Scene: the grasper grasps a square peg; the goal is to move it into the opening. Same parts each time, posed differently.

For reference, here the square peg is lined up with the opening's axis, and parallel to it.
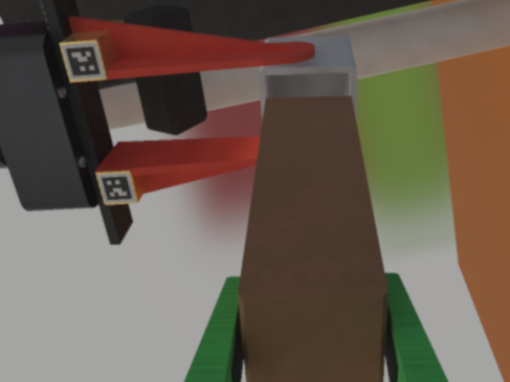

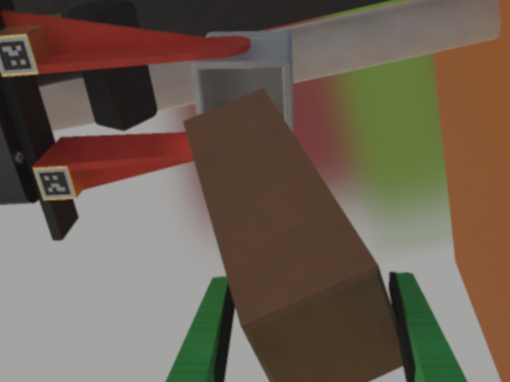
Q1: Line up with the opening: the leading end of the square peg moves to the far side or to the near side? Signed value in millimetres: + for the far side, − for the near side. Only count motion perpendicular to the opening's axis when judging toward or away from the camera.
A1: -3
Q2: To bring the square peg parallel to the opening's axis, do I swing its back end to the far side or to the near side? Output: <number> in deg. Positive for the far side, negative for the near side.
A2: +4
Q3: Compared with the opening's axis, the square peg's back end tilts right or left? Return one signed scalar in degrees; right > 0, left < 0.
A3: +15
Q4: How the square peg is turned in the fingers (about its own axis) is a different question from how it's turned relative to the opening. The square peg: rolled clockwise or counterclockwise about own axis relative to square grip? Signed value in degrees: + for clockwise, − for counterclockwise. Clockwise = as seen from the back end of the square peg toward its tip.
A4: -17

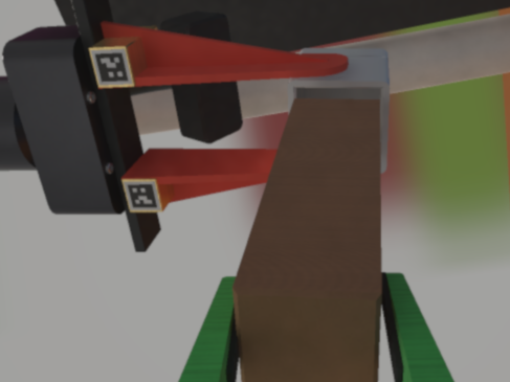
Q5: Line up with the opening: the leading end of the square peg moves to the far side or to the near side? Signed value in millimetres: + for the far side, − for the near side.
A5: 0
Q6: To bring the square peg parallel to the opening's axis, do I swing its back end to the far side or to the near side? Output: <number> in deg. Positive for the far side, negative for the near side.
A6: 0
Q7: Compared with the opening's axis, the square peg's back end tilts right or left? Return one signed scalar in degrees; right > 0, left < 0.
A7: 0
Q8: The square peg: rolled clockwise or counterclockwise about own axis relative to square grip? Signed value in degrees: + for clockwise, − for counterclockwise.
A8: 0
